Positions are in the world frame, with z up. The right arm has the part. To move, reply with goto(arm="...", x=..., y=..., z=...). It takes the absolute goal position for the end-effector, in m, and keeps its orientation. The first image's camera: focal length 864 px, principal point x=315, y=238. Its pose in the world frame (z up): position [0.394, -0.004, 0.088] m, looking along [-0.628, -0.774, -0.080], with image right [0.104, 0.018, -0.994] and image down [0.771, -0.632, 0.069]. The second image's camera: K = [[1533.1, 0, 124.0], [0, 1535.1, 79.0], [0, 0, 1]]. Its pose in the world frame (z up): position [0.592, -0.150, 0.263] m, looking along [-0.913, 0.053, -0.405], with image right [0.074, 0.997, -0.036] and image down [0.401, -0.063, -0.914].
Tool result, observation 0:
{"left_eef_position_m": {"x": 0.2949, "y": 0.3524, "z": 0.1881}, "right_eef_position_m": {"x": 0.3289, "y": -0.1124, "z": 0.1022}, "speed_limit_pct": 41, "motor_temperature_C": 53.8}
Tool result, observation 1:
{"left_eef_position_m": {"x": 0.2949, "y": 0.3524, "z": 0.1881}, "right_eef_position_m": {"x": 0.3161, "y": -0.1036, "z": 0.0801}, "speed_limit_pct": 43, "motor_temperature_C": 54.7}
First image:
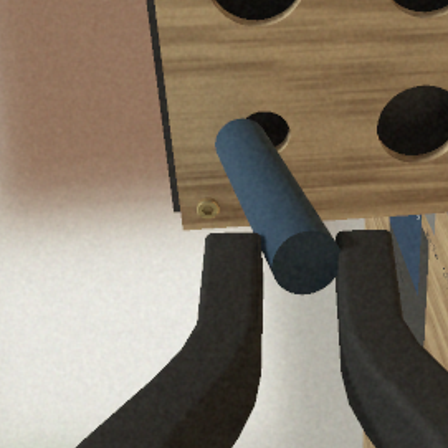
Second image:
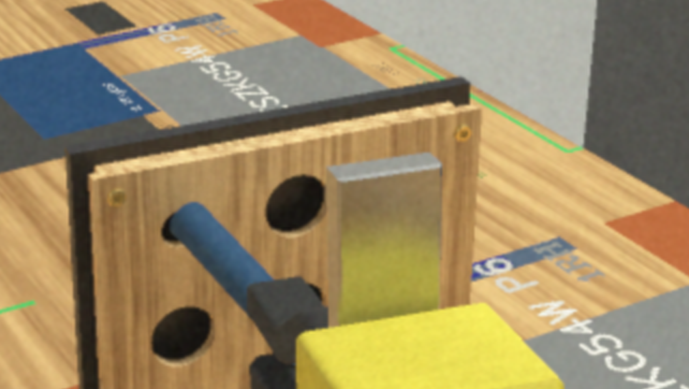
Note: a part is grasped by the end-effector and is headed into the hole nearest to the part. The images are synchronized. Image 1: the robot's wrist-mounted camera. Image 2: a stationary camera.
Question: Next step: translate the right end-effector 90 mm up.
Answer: goto(arm="right", x=0.3161, y=-0.1036, z=0.1701)

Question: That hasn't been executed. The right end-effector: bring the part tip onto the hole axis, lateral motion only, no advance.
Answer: goto(arm="right", x=0.3162, y=-0.1041, z=0.0757)

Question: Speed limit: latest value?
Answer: 43%
